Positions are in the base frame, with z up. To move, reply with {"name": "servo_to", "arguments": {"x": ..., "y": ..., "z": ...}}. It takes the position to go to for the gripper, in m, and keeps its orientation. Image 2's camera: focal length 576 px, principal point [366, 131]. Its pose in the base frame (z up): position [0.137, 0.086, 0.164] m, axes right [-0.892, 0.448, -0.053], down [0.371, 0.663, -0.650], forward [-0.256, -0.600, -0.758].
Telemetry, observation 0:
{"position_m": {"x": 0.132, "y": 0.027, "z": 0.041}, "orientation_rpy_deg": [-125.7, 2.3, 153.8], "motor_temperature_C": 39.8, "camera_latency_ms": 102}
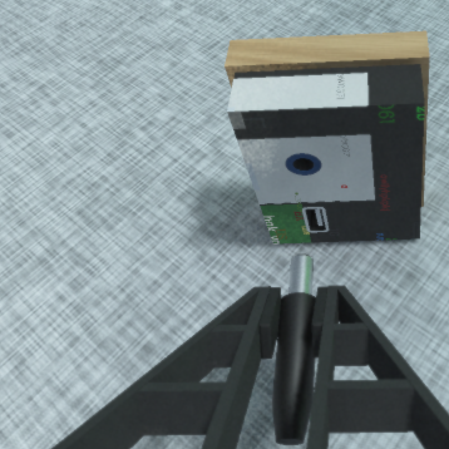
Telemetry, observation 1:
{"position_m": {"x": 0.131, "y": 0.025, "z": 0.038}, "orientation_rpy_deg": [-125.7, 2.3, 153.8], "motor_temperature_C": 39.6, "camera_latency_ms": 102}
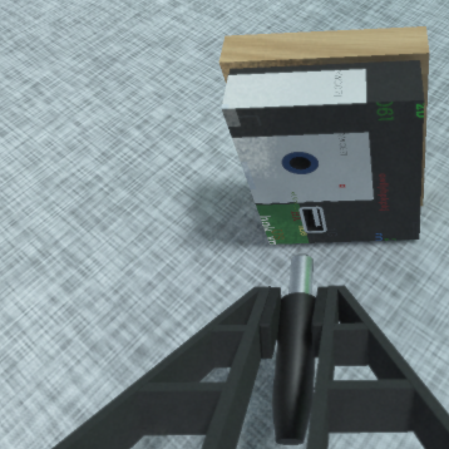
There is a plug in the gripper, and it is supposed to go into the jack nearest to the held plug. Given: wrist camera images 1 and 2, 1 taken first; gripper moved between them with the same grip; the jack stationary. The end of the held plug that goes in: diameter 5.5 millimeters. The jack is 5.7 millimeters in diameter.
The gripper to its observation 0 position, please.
{"name": "servo_to", "arguments": {"x": 0.132, "y": 0.027, "z": 0.041}}
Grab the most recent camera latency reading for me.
102 ms
